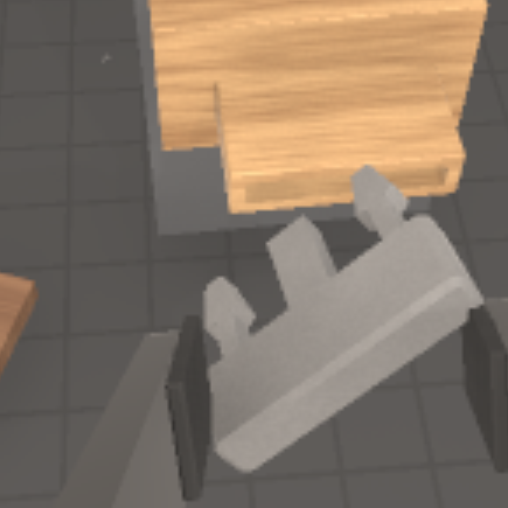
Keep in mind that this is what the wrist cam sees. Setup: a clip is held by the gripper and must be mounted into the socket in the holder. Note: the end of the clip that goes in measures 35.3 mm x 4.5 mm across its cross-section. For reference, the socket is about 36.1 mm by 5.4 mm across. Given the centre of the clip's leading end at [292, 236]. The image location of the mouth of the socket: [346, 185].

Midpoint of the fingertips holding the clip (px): [333, 352]
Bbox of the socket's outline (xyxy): [244, 166, 449, 204]
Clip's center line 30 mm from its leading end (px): [340, 362]
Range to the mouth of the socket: 18.3 cm
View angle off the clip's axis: 36°
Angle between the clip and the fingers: 21°
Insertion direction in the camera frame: [-0.14, -0.82, 0.56]
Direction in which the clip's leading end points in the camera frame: [-0.19, -0.58, 0.79]
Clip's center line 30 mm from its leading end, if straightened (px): [325, 410]

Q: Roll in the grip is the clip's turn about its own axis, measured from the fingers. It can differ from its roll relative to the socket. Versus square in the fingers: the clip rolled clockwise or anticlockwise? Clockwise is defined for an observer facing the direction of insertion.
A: Anticlockwise

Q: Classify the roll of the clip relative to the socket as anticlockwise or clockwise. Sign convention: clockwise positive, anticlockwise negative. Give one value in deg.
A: -36

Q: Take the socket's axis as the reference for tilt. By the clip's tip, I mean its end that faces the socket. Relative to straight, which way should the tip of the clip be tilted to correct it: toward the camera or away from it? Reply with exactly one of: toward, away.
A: toward

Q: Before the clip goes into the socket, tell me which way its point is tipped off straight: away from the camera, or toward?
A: Away

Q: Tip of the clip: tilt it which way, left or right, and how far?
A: 7° to the right

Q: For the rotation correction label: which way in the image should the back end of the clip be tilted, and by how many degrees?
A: Left, 7°

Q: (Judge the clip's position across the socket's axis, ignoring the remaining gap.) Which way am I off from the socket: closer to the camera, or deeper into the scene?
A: Closer to the camera.

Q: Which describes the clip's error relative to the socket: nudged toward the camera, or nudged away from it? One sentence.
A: It's nudged toward the camera.
